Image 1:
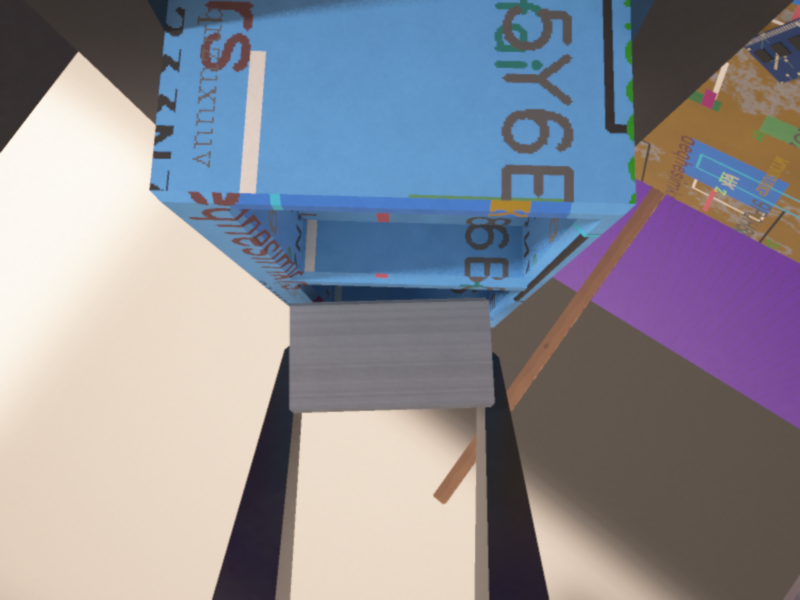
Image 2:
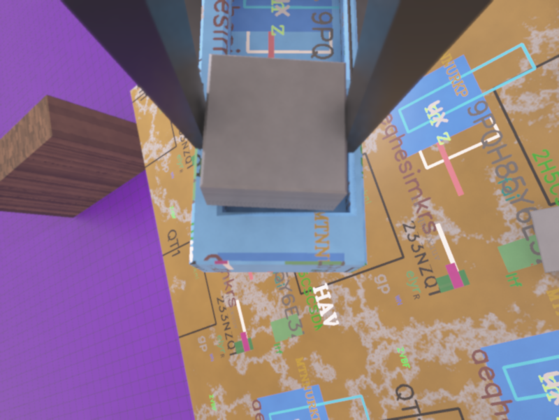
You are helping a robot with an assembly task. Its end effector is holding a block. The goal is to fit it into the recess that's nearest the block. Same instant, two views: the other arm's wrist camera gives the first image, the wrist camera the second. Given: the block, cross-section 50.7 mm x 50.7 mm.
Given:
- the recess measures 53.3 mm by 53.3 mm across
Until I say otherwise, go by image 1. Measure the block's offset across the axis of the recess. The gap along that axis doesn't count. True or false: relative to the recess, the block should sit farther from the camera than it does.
False
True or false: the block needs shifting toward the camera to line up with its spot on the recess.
True
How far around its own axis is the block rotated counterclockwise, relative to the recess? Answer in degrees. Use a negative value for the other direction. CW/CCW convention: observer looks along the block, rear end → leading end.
-2
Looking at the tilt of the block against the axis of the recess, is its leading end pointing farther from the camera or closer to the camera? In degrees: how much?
0 degrees
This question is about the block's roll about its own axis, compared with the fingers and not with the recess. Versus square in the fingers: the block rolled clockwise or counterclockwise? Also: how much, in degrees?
0 degrees
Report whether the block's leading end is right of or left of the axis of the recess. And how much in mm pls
Left, 6.0 mm
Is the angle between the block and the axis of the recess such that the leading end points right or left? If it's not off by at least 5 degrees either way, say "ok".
ok
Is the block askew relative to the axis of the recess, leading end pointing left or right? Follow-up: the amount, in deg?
Left, 4 degrees
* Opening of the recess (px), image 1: (410, 305)
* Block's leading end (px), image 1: (389, 313)
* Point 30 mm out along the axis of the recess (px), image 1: (406, 408)
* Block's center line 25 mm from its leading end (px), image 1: (391, 399)
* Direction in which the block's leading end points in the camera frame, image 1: [-0.03, -0.99, 0.16]
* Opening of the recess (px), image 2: (286, 149)
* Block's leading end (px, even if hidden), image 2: (272, 149)
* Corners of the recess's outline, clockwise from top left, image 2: (225, 91), (347, 92), (351, 211), (221, 211)
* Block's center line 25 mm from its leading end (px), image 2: (276, 123)
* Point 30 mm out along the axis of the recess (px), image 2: (288, 119)
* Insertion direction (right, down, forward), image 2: [-0.01, 0.22, 0.97]
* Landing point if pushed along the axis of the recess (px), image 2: (272, 151)
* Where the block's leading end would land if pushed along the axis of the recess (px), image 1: (389, 304)
